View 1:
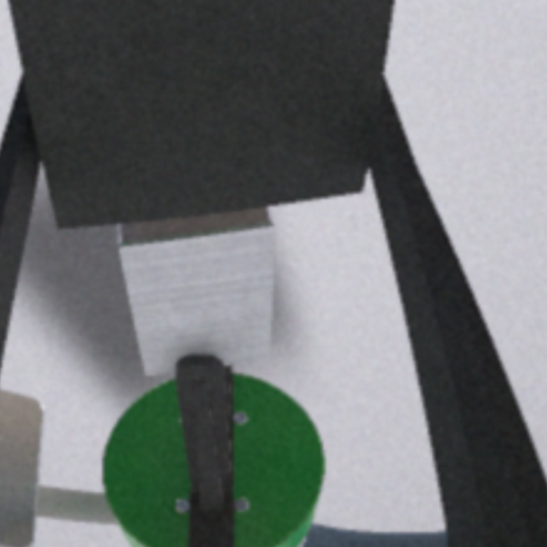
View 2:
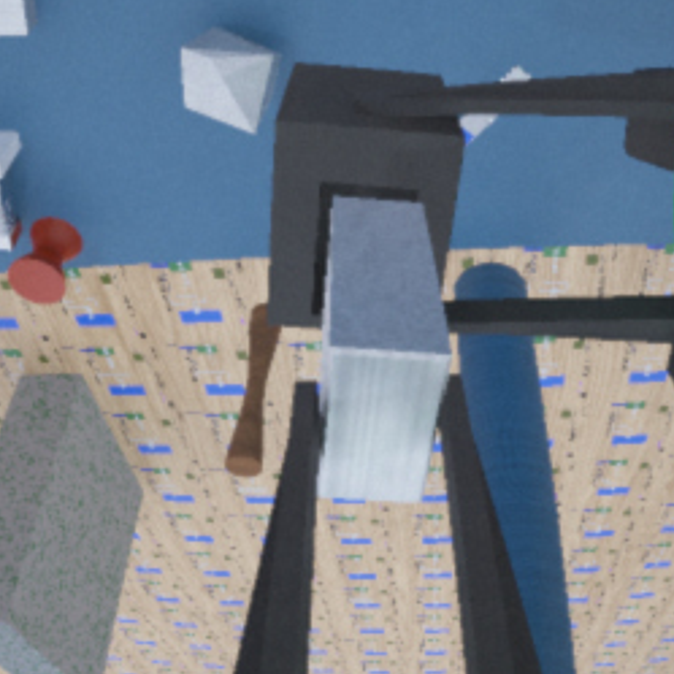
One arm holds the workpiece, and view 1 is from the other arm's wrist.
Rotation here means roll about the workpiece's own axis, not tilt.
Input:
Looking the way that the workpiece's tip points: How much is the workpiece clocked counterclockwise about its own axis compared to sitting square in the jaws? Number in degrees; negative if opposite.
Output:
-8
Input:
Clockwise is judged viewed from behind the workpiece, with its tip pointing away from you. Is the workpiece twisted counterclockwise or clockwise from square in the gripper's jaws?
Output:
Clockwise
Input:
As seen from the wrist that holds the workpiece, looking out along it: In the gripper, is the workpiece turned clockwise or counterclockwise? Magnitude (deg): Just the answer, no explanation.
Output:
8° clockwise
